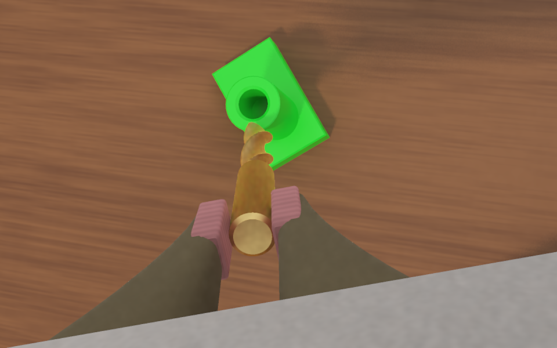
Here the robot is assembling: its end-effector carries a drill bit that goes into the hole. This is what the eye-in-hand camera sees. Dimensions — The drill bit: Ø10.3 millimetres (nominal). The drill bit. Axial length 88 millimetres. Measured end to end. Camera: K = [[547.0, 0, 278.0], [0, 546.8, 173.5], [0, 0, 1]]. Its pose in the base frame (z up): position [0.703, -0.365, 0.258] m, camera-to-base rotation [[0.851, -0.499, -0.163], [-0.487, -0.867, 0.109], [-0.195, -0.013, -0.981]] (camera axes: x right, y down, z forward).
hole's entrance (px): (252, 103)
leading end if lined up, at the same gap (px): (249, 101)
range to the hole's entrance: 20.7 cm
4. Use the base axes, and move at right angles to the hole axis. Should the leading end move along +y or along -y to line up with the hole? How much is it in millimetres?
+y, 12 mm
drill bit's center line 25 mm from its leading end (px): (257, 152)
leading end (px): (258, 132)
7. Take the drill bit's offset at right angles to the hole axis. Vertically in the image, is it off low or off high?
Low
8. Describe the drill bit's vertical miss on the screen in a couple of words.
Too far down
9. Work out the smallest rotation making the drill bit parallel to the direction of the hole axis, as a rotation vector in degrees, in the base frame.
[-23, -1, 0]
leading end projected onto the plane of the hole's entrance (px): (261, 133)
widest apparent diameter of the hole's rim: 31 px
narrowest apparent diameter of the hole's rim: 29 px
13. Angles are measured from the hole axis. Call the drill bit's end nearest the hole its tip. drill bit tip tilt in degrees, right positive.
-12
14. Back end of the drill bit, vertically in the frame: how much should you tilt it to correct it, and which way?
20°, up
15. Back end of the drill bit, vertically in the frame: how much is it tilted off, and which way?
20°, down
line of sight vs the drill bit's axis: 15°
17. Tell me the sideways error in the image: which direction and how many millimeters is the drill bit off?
Right, 3 mm
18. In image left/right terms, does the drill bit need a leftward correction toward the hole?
Yes
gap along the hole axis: 5 mm
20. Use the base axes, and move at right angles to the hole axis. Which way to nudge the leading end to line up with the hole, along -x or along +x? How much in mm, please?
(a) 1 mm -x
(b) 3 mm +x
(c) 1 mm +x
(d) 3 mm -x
b
